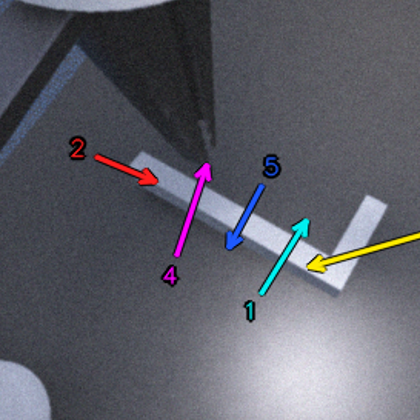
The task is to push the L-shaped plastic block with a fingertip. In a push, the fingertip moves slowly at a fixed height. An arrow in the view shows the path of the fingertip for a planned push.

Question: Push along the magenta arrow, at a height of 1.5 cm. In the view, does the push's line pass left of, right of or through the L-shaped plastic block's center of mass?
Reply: Left of it

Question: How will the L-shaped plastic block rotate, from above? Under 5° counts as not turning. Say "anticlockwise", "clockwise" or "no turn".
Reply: clockwise
